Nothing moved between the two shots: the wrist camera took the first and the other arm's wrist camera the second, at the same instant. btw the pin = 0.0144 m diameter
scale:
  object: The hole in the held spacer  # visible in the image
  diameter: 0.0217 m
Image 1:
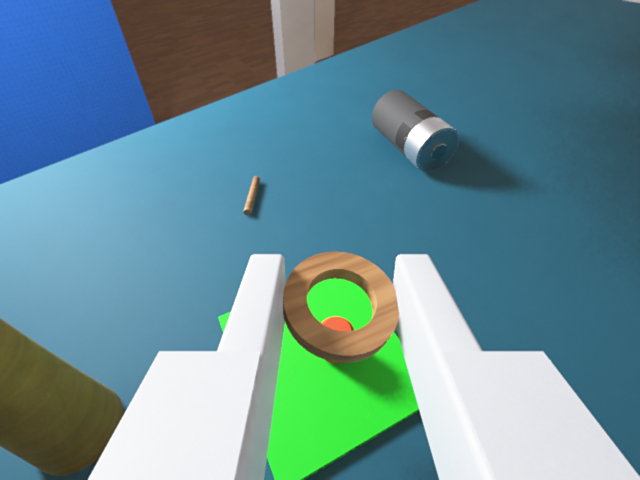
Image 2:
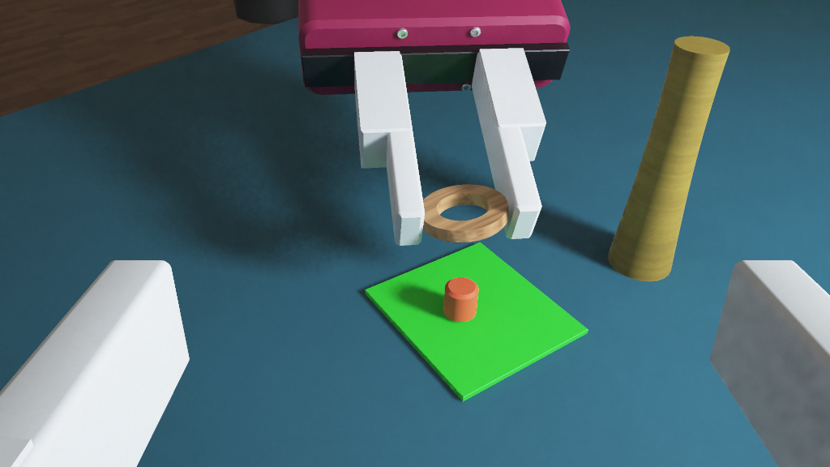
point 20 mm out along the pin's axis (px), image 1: [338, 301]
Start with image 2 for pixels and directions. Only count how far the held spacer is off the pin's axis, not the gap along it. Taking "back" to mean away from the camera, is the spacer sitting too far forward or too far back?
too far back
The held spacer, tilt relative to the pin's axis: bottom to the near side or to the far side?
near side
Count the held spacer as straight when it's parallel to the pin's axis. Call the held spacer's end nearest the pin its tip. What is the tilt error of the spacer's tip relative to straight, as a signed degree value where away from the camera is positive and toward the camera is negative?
-2°
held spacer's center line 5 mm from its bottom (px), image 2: [463, 207]
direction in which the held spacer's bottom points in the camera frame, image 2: [0.10, 0.83, 0.55]
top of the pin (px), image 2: [461, 285]
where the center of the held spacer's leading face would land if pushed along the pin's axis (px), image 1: [336, 349]
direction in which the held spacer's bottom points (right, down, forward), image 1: [-0.12, 0.64, 0.76]
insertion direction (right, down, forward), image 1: [0.00, 0.69, 0.72]
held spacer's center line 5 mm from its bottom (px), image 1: [341, 299]
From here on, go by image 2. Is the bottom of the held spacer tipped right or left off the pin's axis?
right
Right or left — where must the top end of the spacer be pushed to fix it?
It must be pushed to the right.
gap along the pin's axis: 29.3 mm
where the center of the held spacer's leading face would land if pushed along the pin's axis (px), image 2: [459, 273]
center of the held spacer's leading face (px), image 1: [339, 307]
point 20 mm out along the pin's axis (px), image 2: [465, 248]
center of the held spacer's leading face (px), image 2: [463, 218]
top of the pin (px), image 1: [336, 330]
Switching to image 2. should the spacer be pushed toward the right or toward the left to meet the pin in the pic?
toward the right
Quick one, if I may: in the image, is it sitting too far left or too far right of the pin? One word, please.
left
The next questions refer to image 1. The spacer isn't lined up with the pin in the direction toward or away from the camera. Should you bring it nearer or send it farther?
Farther
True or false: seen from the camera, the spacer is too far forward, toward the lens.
True
